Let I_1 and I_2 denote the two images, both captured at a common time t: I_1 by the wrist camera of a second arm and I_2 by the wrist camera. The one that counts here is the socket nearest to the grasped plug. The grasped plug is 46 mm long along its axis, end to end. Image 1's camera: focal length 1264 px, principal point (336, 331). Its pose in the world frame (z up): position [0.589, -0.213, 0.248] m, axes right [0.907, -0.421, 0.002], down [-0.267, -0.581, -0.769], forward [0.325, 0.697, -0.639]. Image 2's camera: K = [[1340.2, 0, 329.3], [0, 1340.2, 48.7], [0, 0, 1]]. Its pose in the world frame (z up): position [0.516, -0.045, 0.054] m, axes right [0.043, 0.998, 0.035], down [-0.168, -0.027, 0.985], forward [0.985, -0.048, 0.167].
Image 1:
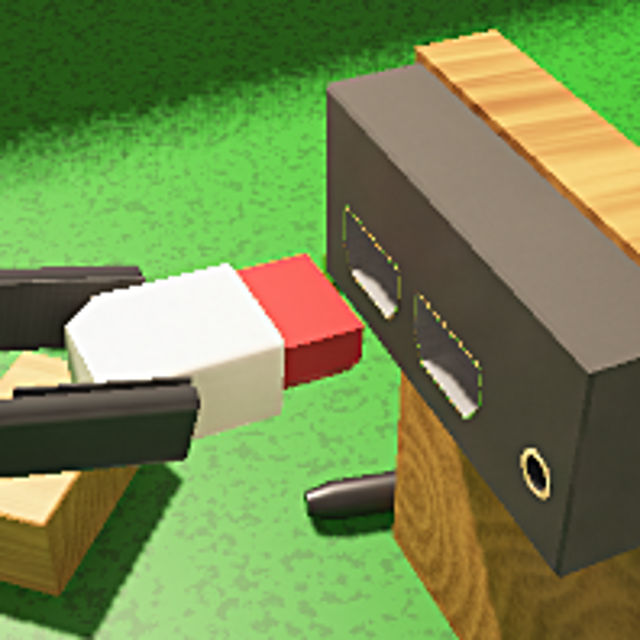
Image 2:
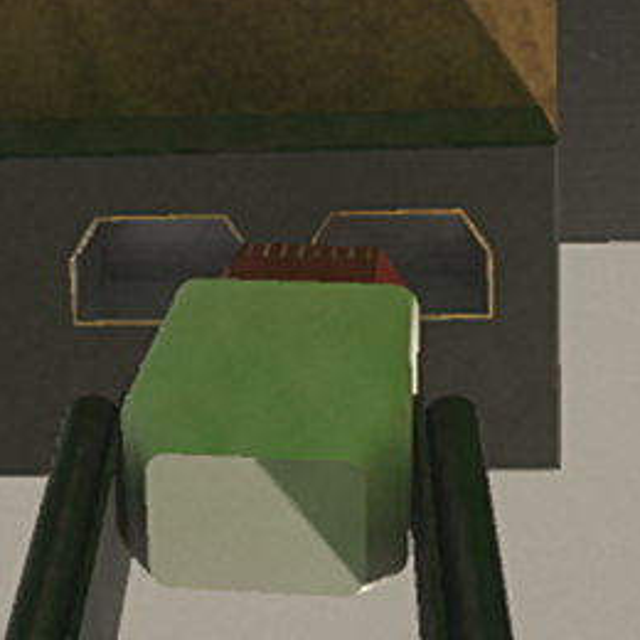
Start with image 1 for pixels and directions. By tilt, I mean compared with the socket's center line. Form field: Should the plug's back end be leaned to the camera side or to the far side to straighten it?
The back end should be leaned 4° to the far side.

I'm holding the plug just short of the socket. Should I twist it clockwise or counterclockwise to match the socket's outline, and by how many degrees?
Counterclockwise, 2 degrees.

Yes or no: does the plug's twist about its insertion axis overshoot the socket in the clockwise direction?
Yes

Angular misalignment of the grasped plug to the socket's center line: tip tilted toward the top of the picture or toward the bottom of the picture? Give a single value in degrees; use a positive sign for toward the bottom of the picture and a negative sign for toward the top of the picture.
1

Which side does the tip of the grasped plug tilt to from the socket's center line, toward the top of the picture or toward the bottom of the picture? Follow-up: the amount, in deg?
down, 1 degree

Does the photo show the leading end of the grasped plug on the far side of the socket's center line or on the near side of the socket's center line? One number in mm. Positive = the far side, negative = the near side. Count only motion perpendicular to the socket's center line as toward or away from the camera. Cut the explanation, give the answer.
-7

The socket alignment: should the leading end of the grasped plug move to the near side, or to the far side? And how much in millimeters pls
far side, 7 mm

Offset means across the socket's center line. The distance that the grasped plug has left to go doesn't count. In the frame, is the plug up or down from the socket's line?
It's down from the line in the frame.

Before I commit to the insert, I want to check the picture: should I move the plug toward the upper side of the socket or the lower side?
Move it toward the upper side in the picture.
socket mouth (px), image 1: (370, 266)
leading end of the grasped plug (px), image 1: (332, 316)
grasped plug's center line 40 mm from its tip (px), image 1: (117, 375)
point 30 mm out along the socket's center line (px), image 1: (218, 309)
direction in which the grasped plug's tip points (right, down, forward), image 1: [0.89, -0.25, 0.39]
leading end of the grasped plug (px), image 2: (311, 296)
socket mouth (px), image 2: (397, 265)
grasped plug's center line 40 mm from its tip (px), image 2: (265, 488)
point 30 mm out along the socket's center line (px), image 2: (398, 362)
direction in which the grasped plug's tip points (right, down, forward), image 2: [0.09, -0.23, 0.97]
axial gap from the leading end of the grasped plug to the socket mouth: 12 mm
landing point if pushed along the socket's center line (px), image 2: (317, 262)
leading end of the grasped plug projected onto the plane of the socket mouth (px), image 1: (393, 299)

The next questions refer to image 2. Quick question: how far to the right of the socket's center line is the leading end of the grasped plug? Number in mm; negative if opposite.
-10

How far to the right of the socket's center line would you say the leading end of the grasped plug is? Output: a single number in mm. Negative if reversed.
-10
